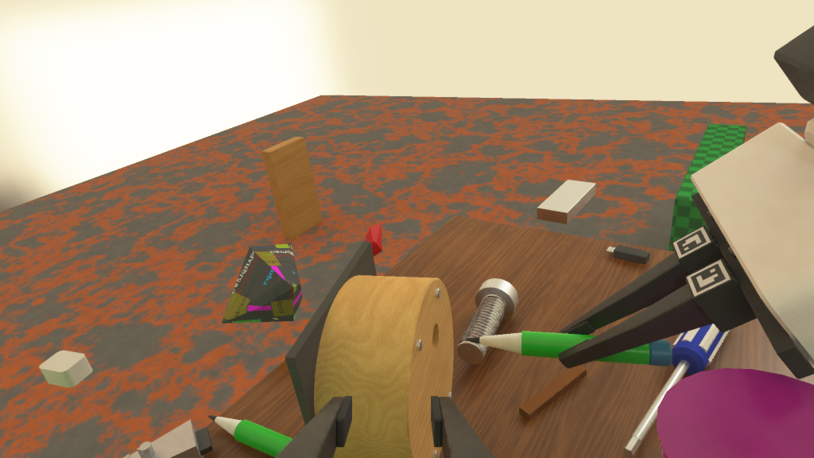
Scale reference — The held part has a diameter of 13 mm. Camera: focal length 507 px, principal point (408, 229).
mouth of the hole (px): (435, 337)
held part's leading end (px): (466, 339)
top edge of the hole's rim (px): (436, 323)
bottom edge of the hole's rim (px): (434, 351)
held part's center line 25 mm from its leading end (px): (512, 342)
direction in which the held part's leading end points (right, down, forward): [-0.96, -0.01, 0.28]
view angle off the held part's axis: 81 degrees
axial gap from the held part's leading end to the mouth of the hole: 9 mm
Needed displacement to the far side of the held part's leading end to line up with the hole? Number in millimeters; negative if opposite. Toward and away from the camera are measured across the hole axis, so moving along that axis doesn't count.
-36
